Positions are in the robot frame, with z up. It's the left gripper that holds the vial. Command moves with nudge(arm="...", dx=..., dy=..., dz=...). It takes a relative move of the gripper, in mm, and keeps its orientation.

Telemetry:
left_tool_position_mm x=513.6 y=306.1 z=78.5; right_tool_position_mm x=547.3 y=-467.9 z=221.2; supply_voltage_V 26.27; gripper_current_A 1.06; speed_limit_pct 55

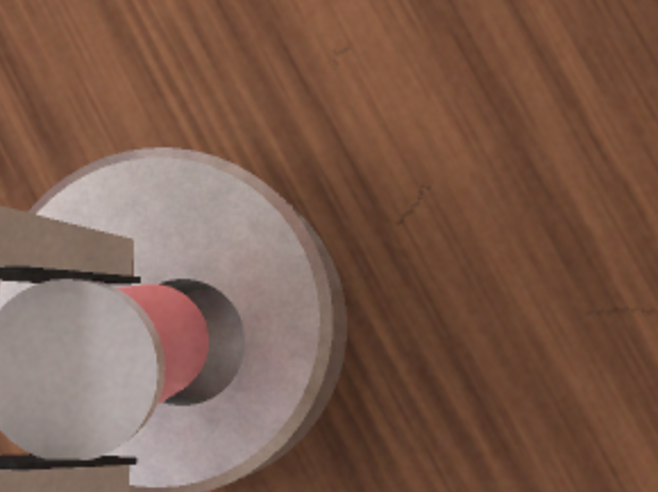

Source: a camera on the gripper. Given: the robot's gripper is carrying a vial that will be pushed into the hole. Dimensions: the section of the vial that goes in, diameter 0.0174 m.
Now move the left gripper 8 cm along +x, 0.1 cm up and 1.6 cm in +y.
nudge(arm="left", dx=80.0, dy=16.0, dz=1.0)
